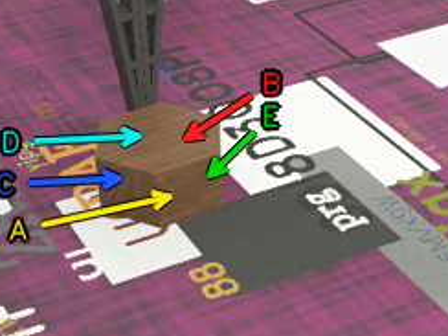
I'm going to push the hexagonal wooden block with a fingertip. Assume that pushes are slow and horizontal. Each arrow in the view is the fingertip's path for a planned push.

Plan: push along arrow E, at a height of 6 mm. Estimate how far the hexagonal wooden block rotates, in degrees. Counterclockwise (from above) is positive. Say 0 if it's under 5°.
-22
